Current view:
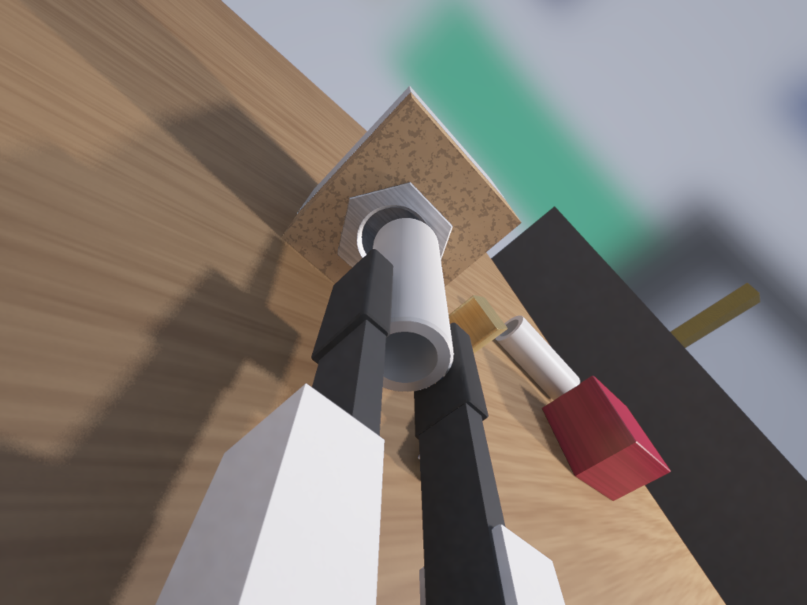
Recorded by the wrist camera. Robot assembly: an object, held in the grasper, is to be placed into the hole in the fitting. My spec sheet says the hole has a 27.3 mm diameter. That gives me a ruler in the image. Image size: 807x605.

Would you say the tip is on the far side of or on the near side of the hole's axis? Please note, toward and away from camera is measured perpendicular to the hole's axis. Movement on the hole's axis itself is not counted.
far side
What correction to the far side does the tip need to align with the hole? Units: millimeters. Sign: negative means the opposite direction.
-2.6
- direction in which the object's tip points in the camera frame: [0.01, -0.54, 0.84]
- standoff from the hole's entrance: 2.1 mm
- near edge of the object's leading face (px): (406, 218)
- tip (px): (405, 249)
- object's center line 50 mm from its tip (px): (405, 317)
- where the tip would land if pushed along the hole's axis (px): (405, 247)
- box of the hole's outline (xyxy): [360, 209, 426, 270]
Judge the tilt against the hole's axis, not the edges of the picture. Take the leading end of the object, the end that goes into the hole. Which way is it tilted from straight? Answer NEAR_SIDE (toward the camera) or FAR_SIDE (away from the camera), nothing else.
NEAR_SIDE
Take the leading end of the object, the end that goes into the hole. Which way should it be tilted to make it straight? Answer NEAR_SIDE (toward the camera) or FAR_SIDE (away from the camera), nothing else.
FAR_SIDE
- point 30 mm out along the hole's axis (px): (392, 271)
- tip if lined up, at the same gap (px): (393, 242)
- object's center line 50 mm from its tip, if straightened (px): (406, 309)
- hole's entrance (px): (393, 240)
